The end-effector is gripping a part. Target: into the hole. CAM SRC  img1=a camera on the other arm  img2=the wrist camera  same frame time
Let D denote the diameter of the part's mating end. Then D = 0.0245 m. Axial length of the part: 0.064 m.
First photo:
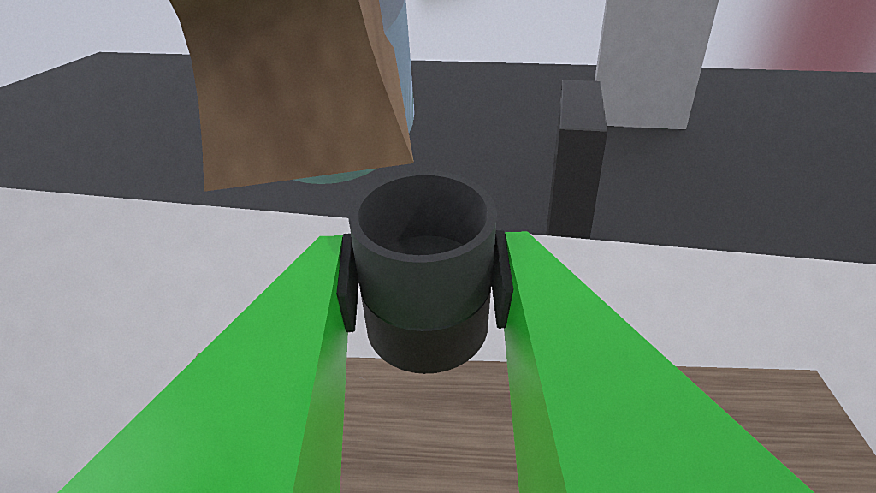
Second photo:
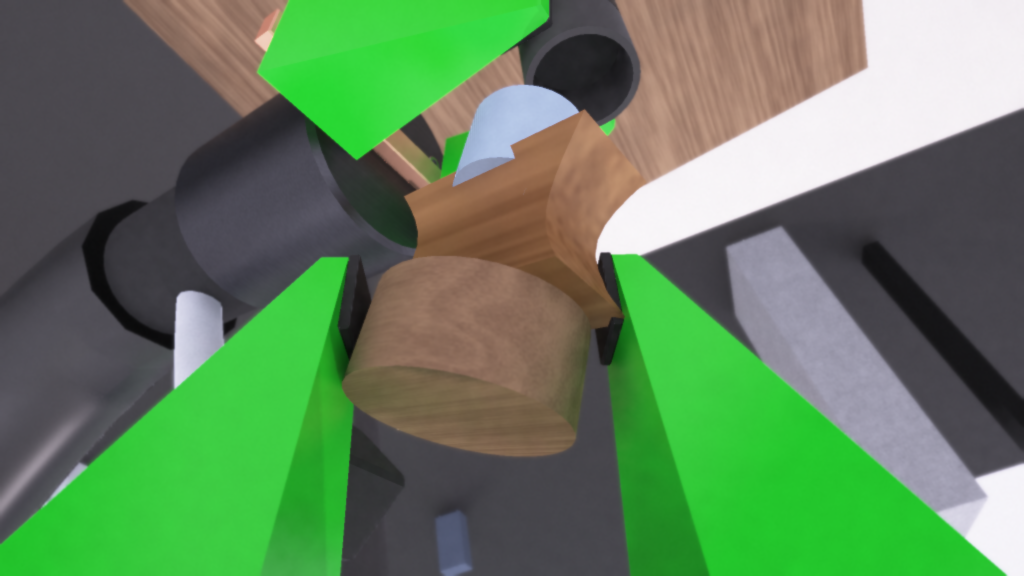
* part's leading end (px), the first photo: (331, 119)
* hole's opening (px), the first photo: (422, 211)
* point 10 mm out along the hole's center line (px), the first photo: (421, 167)
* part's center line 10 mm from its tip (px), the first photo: (316, 64)
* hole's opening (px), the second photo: (582, 82)
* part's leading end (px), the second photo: (531, 129)
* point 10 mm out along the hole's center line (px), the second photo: (589, 105)
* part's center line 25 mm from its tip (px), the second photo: (507, 222)
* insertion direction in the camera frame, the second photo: [-0.08, -0.76, 0.64]
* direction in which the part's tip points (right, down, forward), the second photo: [0.20, -0.84, 0.50]
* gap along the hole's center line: 25 mm
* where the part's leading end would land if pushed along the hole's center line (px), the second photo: (520, 66)
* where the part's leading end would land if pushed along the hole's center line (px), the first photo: (352, 248)

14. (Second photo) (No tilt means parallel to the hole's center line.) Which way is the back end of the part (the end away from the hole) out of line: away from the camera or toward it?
Away from the camera

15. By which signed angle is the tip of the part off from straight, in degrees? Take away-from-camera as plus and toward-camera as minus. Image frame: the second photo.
-6°

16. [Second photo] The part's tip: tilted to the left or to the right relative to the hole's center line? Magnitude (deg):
18 deg right

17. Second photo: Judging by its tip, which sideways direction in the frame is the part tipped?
Right

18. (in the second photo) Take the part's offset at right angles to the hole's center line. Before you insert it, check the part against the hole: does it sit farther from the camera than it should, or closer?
Closer

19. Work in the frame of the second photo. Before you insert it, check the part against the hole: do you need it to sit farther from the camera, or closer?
Farther

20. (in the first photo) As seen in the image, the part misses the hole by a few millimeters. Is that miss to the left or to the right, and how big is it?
To the left, 14 mm

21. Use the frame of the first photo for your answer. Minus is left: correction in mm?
14 mm
